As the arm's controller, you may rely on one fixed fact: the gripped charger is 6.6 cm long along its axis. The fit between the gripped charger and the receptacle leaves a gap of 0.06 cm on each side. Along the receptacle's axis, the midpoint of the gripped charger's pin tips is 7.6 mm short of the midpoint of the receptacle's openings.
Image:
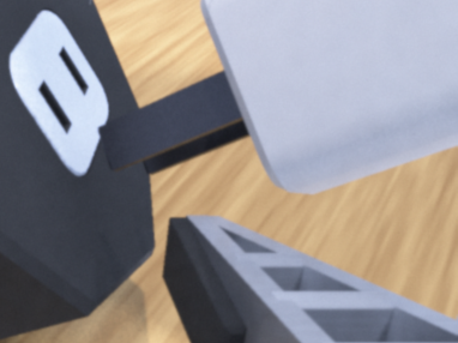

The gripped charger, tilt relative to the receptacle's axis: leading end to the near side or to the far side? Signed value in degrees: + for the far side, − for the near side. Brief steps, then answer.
Leading end at [124, 153]
30 mm back along its center line: [343, 60]
If it were straight, that would be at [345, 66]
The difference has a component of 0.7 px to the far side
At about 0.98 px/mm, that's 0.7 / 0.98 = 0.7 mm
Its rear end leans asin(0.7 / 30) = 1° that way, so its leading end points to the near side
Answer: -1
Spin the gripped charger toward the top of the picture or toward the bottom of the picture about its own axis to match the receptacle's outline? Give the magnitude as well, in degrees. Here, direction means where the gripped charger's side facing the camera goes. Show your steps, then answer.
Across its leading end, its midline runs from [117, 132] to [131, 173]
Matched to the receptacle, that would run from [113, 135] to [135, 170]
So it's rolled about 37° toward the top of the picture
Answer: Down, 37 degrees
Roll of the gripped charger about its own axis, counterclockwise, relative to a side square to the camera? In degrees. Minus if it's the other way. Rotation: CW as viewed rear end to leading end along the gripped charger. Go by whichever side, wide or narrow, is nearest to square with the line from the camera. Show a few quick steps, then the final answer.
Across its leading end, its midline runs from [117, 132] to [131, 173]
Square to the camera, that would run from [115, 132] to [133, 173]
So it's rolled about 13° clockwise
Answer: -13
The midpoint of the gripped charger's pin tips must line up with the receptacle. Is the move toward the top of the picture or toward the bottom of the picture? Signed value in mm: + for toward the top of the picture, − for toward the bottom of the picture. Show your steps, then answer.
Leading end at [124, 153], receptacle at [65, 88]
Gap along the axis ≈ 7.6 mm
Pushed straight in, it lands at [78, 171]
Its miss has a component of 81.4 px toward the bottom of the picture
Scale that way ≈ 6.6 px/mm
Offset = 81.4 / 6.6 = 12.3 mm
Answer: 12.3
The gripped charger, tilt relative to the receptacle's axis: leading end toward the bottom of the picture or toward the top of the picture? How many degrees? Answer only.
Down, 1 degree
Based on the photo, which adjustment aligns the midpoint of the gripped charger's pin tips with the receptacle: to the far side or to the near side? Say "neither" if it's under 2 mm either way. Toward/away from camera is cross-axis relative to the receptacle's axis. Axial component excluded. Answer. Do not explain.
Far side
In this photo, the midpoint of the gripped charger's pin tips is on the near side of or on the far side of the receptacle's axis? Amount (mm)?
Near side, 7.3 mm
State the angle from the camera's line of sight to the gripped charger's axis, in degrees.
70 degrees
